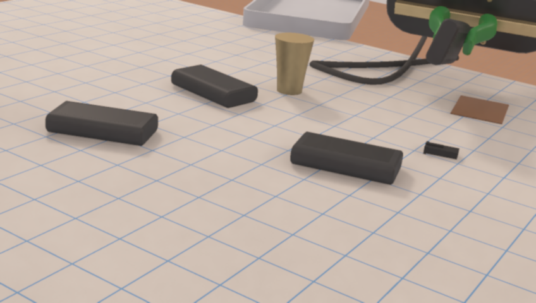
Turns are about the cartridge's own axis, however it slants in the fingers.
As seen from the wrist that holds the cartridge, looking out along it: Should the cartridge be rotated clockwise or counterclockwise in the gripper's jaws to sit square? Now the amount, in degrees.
Clockwise, 15°
